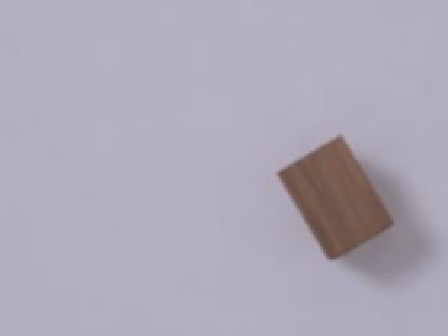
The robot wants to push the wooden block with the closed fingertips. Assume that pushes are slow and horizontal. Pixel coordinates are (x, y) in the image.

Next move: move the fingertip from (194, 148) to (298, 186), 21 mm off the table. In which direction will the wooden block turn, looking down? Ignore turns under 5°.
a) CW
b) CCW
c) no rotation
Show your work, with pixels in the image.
In the image, it goes mostly right.
The center of mass is at (338, 201).
The push's line passes through the center of mass.
Pushing right, through the center of mass, slides it with almost no turn.
Answer: c
